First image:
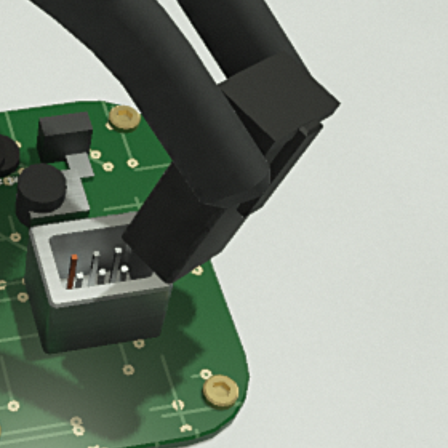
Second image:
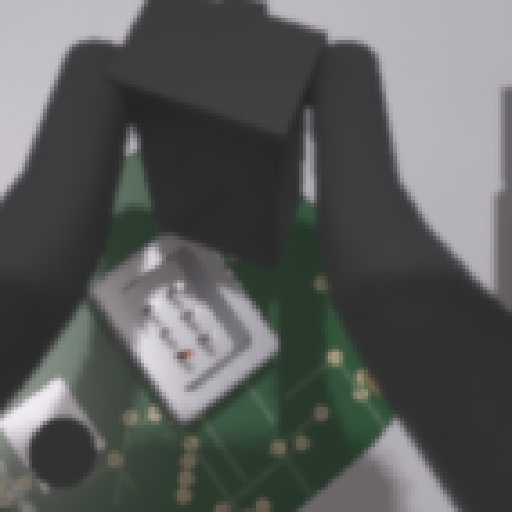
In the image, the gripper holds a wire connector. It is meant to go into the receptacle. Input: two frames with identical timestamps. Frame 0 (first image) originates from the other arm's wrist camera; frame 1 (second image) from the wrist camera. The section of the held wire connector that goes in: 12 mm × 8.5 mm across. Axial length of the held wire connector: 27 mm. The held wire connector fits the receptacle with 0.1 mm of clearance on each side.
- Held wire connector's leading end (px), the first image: x=171, y=244
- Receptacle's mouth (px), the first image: x=100, y=256
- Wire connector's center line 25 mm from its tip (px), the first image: x=270, y=106
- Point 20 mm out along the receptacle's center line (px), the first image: x=117, y=161
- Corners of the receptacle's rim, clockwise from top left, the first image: x=47, y=236, x=136, y=222, x=155, y=276, x=63, y=290
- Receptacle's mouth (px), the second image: x=187, y=318
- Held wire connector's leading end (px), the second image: x=229, y=211
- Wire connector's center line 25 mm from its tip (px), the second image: x=218, y=69
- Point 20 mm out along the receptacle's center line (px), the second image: x=223, y=300
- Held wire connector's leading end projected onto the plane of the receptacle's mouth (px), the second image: x=209, y=229
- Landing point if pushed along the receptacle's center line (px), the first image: x=159, y=294

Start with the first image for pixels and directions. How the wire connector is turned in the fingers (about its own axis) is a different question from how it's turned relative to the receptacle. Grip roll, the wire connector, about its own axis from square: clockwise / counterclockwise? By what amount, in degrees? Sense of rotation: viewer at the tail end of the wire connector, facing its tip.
Clockwise, 20°

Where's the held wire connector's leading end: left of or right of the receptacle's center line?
Right

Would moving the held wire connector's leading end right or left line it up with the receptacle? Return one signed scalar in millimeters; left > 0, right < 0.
8.4

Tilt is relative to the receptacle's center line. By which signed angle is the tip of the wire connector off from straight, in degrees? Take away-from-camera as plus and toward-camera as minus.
-10°

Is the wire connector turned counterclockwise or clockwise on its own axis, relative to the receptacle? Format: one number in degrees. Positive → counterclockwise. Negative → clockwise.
31

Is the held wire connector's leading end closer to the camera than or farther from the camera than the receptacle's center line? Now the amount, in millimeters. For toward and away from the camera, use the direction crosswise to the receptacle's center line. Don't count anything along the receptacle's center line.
Closer, 3.9 mm

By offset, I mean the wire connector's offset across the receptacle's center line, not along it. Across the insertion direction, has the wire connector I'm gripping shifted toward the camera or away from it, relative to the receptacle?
It has shifted toward the camera.

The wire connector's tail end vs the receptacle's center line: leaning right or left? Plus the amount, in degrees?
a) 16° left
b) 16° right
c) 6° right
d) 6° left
b

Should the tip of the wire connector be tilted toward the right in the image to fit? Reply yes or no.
yes
